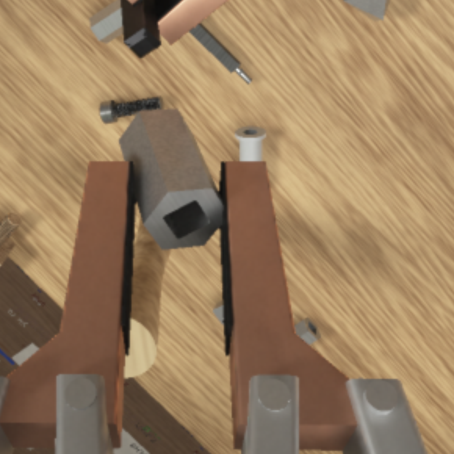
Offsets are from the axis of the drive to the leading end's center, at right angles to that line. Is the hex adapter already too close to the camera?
No
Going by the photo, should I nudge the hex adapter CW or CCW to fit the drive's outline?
Nudge it 12° CCW.
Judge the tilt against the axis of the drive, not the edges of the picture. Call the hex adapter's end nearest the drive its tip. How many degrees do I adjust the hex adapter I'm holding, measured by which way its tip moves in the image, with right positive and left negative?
8°
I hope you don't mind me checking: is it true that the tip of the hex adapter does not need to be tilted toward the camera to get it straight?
No
